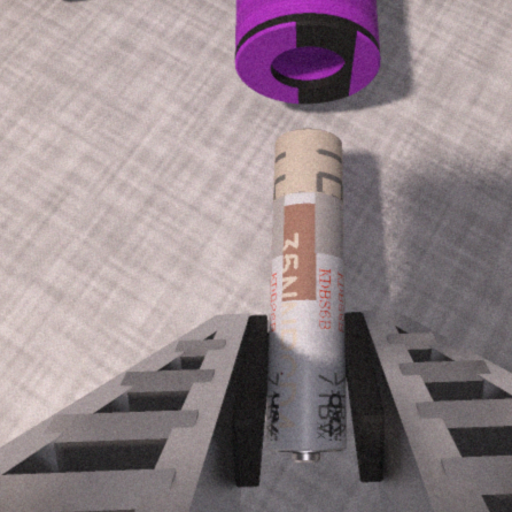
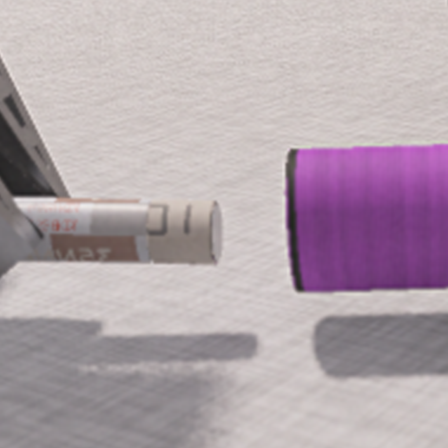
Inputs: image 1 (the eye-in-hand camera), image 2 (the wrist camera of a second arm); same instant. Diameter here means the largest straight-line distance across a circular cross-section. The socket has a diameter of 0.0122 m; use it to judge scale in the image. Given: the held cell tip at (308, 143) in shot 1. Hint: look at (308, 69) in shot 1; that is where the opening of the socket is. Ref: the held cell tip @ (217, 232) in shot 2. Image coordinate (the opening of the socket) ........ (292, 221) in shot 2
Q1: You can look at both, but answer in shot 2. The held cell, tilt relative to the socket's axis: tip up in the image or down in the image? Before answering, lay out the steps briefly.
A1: Tip at (217, 232)
20 mm back along its center line: (95, 231)
If it were straight, that would be at (94, 236)
The difference has a component of 5.4 px up in the image
At about 6.2 px/mm, that's 5.4 / 6.2 = 0.9 mm
Its rear end leans asin(0.9 / 20) = 3° that way, so its tip points down in the image
=> Down
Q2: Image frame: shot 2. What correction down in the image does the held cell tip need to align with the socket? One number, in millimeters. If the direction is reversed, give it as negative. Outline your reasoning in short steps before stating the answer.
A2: Tip at (217, 232), socket at (292, 221)
Gap along the axis ≈ 12.4 mm
Pushed straight in, it lands at (293, 230)
Its miss has a component of 8.5 px down in the image
Scale that way ≈ 6.19 px/mm
Offset = 8.5 / 6.19 = 1.4 mm
=> -1.4
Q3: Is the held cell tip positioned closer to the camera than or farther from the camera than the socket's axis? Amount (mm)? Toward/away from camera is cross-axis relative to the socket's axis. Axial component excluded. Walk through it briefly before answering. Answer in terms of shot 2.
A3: Shot 2: tip at (217, 232), socket at (292, 221)
Shot 1: tip at (308, 143), socket at (308, 69)
Let g be the gap along the axis, d the offset away from shot 2's camera, and s the offset downward in shot 2
s ≈ 1.4 mm
In shot 2 it looks 12.3 mm out along the axis: 0.99 g - 0.1 d = 12.3
In shot 1 it looks -0.2 mm across the axis (right is positive): -0.96 d + 0.29 s = -0.2
Solving: g = 12.5 mm, d = 0.6 mm
=> Farther, 0.6 mm
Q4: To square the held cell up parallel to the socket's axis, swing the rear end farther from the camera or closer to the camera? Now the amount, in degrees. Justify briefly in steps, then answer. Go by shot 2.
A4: Tip at (217, 232)
20 mm back along its center line: (95, 231)
If it were straight, that would be at (94, 236)
The difference has a component of 0.7 px farther from the camera
At about 1.66 px/mm, that's 0.7 / 1.66 = 0.4 mm
Its rear end leans asin(0.4 / 20) = 1° that way, so its tip points closer to the camera
=> Closer, 1°
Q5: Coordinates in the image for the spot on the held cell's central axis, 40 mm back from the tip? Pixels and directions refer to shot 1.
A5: (306, 417)
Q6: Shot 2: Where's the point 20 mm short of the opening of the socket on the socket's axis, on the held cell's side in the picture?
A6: (169, 225)
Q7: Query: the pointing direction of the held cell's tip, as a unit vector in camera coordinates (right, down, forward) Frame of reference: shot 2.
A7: [1.00, 0.01, 0.00]
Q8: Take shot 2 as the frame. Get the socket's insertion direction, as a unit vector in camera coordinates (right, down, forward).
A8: [1.00, -0.03, 0.02]
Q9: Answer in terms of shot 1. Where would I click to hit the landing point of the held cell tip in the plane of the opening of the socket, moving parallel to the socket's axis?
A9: (306, 74)
